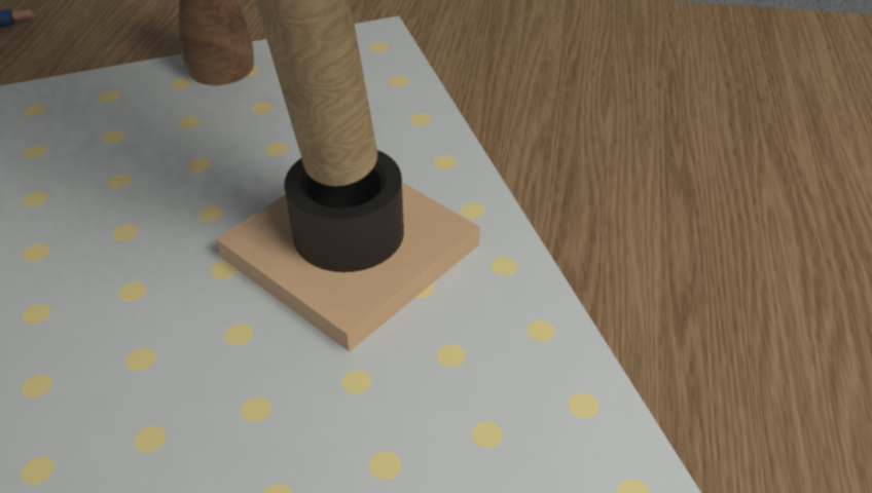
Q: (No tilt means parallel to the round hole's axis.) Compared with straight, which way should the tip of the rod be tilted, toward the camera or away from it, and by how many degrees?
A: Toward the camera, 10°
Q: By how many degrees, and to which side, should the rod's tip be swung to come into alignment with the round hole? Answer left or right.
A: 5 degrees, left
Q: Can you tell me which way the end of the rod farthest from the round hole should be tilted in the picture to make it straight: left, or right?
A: Right
